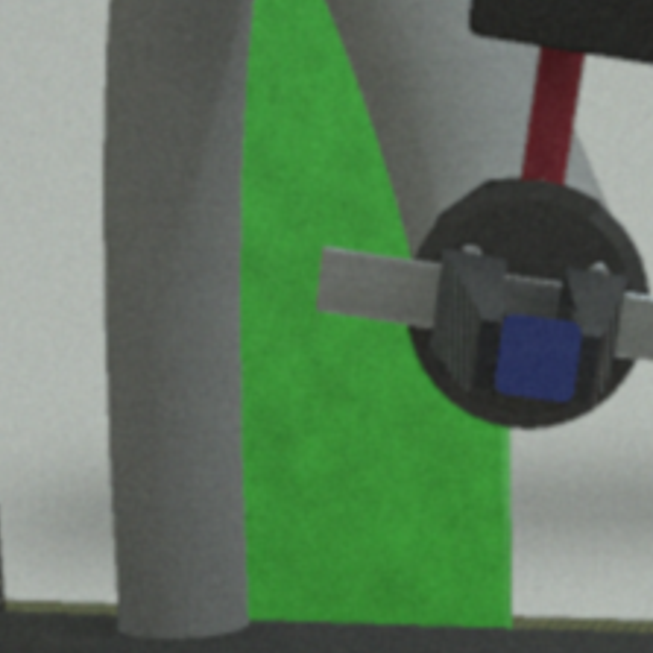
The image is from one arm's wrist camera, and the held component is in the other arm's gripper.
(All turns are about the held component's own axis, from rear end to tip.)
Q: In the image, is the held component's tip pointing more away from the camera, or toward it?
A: Toward
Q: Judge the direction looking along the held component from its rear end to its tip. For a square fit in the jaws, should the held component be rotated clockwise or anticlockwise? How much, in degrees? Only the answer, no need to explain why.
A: 1° anticlockwise
